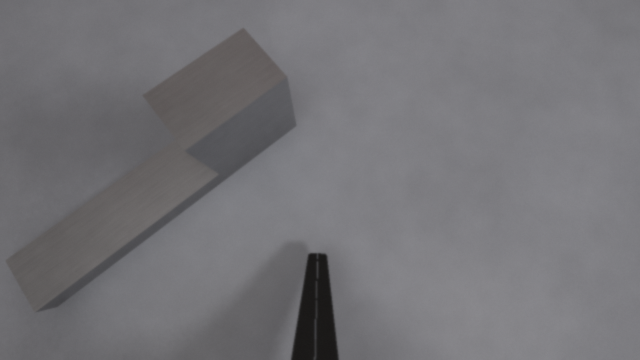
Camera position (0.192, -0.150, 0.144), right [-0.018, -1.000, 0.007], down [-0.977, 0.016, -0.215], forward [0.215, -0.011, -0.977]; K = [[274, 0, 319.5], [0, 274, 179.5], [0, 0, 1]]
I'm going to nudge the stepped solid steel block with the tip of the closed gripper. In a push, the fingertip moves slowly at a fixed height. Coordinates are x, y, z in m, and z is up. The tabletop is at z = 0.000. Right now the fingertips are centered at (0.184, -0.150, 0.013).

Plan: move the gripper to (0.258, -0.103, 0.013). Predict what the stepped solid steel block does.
It slides, and turns counterclockwise by about 20° (seen from above).
